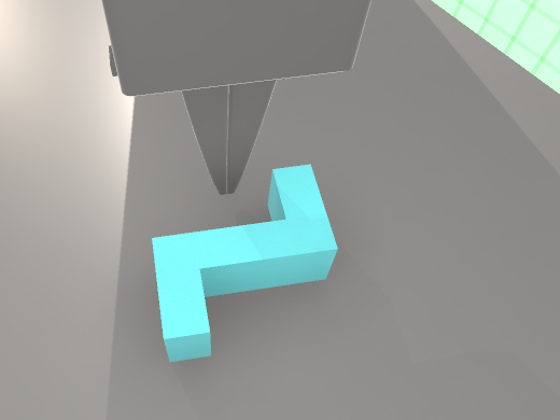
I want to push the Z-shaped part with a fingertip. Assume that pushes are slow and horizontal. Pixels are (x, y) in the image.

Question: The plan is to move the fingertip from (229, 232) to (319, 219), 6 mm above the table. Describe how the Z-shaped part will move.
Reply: It slides, and turns clockwise by about 15° (seen from above).
